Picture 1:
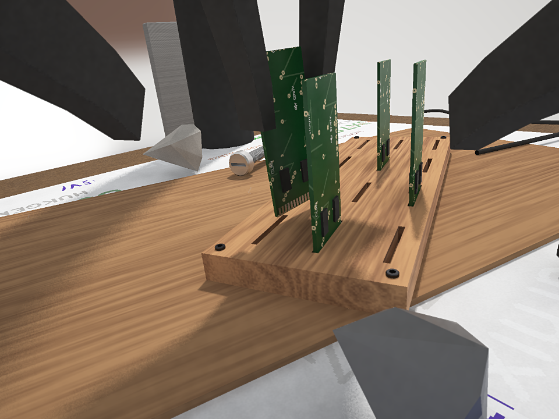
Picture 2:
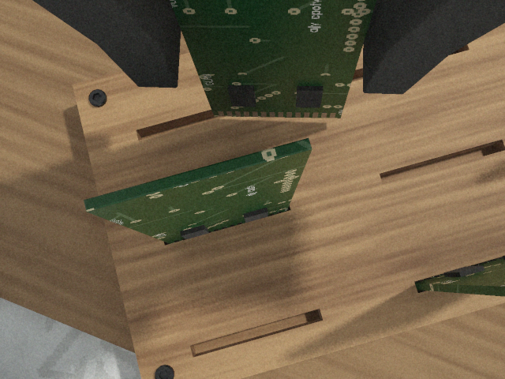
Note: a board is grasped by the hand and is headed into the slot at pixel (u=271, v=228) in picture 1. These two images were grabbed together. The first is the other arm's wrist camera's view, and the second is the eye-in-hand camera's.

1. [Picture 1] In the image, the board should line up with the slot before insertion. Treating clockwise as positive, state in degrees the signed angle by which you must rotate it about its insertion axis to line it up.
-18°
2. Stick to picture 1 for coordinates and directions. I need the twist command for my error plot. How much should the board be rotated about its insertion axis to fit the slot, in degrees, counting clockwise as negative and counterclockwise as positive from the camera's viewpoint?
18°
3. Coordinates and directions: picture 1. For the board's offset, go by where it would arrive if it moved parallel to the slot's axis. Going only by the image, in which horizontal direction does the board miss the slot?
Rightward
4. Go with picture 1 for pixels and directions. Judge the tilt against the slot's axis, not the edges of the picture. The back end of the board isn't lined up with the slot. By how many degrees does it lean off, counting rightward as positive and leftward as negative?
-3°
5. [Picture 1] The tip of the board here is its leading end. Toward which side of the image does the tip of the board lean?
Right
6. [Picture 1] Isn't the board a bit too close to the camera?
No
